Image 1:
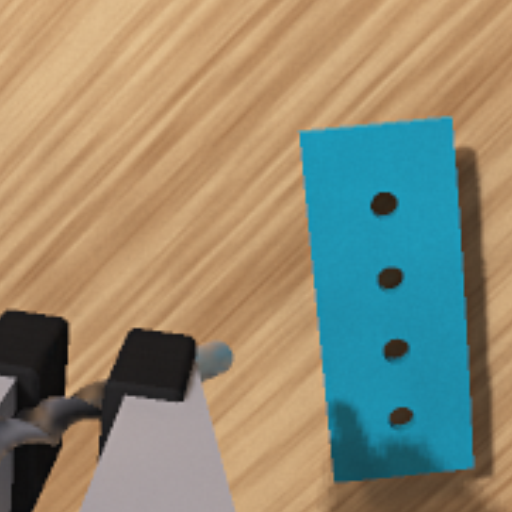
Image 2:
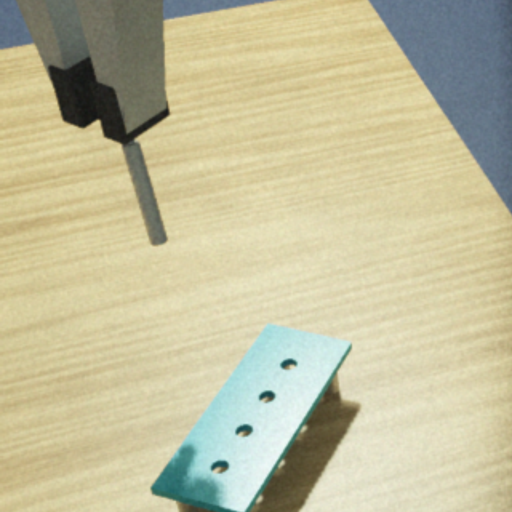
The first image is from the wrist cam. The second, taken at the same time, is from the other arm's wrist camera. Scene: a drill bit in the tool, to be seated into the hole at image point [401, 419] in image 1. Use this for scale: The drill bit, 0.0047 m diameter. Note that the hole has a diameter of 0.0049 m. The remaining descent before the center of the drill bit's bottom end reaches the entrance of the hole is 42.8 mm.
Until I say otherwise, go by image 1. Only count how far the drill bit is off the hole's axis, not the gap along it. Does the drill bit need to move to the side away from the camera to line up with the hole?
Yes

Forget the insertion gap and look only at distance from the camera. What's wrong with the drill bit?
Too close to the camera.

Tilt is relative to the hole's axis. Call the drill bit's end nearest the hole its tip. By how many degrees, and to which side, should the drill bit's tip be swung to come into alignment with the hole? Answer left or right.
15 degrees, left

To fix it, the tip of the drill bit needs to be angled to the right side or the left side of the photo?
It needs to be angled to the left side.

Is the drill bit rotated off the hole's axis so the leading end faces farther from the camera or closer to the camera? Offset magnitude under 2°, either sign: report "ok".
Farther

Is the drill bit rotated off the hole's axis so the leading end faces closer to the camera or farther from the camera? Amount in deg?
Farther, 14°
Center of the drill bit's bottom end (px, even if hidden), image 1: x=218, y=356
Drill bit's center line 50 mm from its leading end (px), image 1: x=39, y=425
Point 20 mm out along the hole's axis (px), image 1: x=412, y=468
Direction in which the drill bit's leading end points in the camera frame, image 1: [0.28, 0.06, 0.96]
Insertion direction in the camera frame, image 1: [0.00, -0.17, 0.99]
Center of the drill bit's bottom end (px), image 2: x=159, y=243
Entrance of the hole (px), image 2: x=220, y=466
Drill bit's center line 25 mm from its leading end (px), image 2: x=132, y=151
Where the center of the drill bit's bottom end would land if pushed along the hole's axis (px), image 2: x=187, y=364
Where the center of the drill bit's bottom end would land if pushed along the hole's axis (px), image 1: x=235, y=268
